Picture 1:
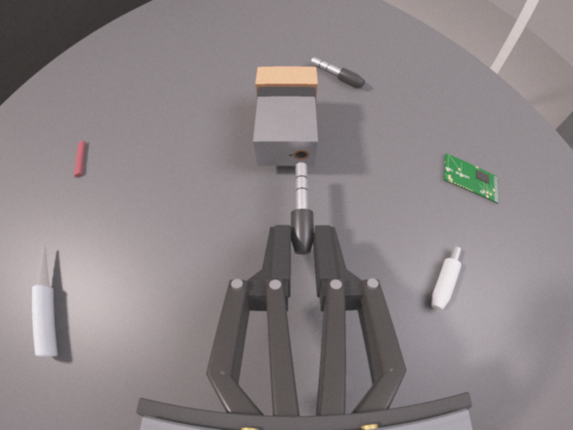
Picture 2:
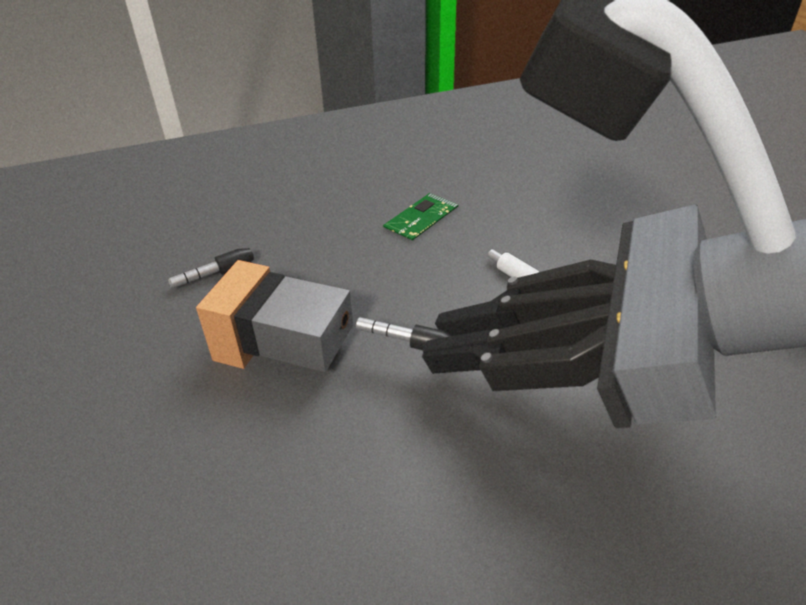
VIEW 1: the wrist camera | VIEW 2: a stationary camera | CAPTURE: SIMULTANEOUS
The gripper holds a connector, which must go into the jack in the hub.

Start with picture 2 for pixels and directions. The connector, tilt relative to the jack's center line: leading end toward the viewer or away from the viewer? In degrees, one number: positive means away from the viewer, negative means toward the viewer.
0

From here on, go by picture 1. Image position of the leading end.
(301, 164)

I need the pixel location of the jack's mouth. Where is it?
(301, 154)

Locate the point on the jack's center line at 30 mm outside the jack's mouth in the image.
(301, 201)

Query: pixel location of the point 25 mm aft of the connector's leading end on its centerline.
(301, 204)

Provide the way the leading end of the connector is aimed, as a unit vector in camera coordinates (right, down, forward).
[0.01, -0.92, 0.39]

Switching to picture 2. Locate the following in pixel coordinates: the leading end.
(357, 323)

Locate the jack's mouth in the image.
(345, 320)

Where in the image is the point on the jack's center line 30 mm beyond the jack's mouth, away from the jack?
(400, 332)

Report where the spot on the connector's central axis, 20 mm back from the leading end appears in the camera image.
(394, 331)

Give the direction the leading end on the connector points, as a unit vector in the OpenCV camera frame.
[-0.94, -0.21, 0.26]

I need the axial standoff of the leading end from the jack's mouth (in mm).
7

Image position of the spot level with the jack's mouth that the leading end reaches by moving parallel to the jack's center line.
(345, 320)

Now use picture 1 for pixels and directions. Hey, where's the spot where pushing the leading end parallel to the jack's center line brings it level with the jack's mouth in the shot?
(301, 155)

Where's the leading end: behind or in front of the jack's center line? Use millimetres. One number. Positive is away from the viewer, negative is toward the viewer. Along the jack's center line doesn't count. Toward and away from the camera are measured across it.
0
